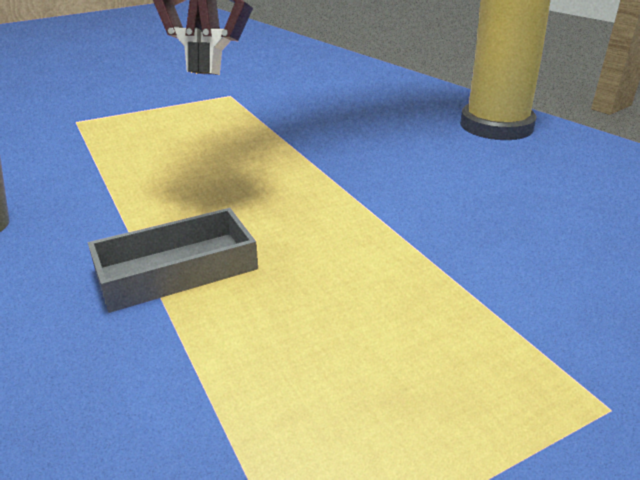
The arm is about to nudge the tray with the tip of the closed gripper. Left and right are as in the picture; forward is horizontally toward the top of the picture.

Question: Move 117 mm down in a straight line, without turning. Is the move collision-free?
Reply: Yes
